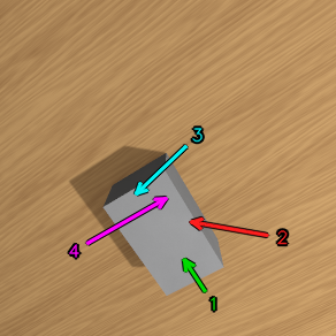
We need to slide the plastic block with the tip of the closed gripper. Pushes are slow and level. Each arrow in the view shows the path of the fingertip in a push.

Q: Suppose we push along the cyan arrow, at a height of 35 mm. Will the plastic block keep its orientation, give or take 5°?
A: No.
